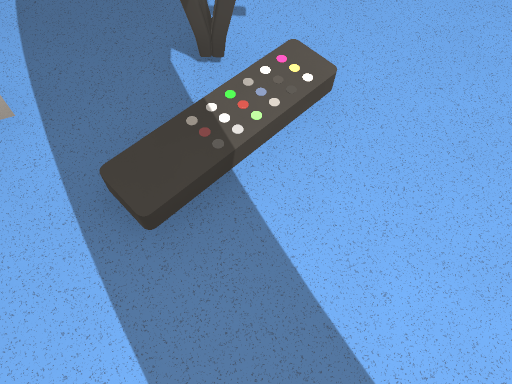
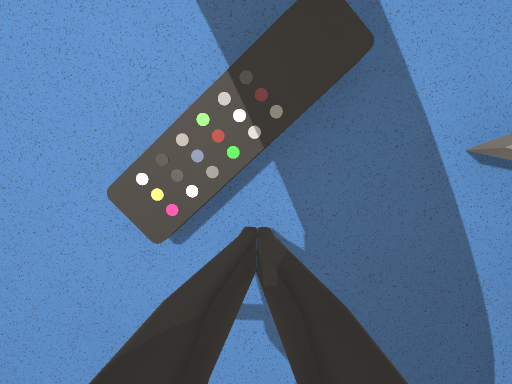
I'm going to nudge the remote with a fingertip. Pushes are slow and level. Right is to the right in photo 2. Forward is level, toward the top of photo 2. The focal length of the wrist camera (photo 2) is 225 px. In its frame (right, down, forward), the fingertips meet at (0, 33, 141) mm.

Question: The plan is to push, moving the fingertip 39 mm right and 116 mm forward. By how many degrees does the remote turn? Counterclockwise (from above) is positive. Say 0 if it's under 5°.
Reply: 16

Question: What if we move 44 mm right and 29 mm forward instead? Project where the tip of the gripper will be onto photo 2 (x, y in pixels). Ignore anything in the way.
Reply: (328, 199)

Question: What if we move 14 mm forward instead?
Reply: (256, 223)

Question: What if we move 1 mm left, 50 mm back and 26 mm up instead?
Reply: (254, 352)
